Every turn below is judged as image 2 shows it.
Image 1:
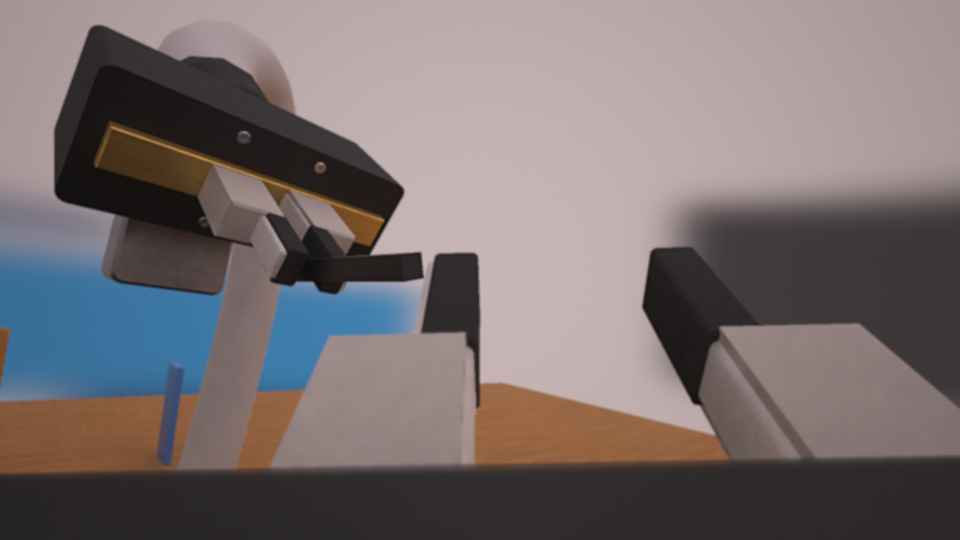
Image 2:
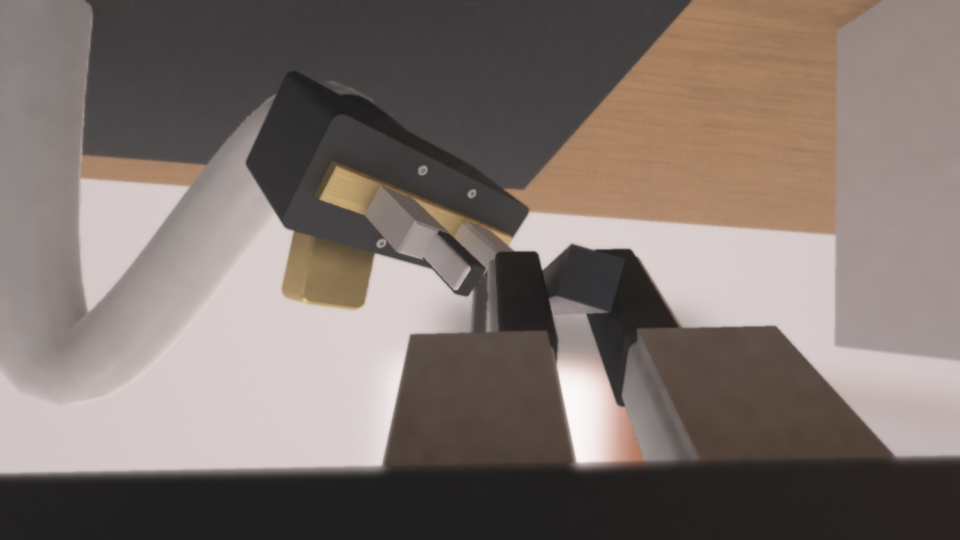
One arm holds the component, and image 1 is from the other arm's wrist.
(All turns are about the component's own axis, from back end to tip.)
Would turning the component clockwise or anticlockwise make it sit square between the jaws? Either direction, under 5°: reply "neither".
Anticlockwise
